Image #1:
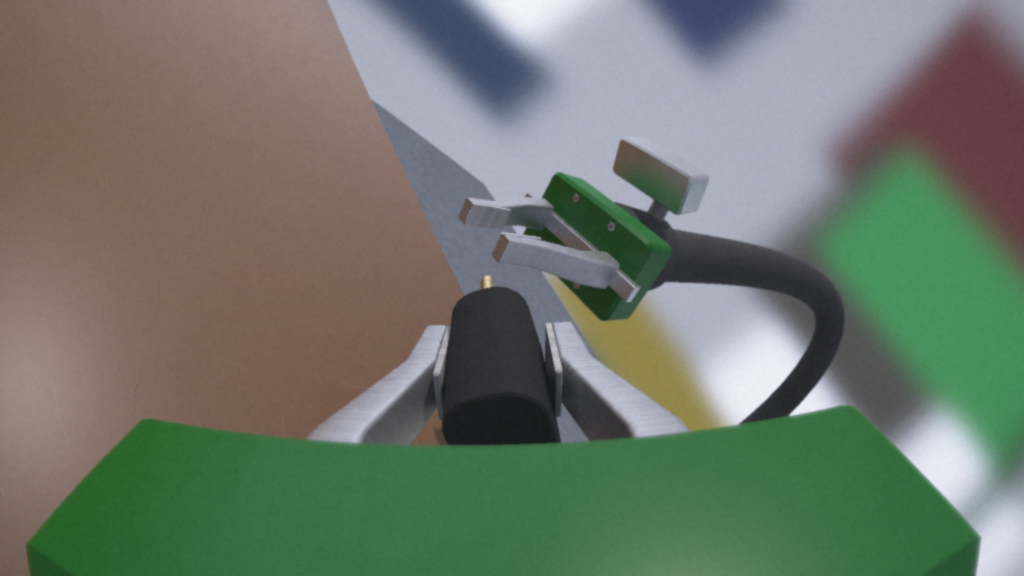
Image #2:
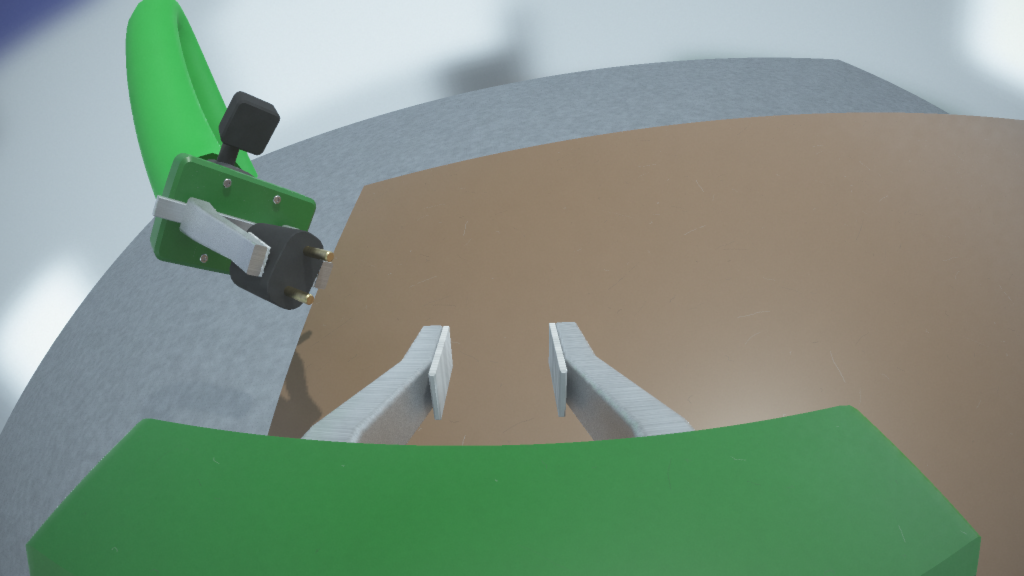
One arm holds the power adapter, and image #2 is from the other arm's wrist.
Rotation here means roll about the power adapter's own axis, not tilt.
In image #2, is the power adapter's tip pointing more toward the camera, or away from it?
Toward

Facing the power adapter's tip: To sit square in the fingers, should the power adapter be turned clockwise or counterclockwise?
Counterclockwise

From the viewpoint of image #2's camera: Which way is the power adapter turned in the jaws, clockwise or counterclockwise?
Clockwise

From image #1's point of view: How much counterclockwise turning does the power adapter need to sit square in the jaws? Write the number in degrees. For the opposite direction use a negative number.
-15
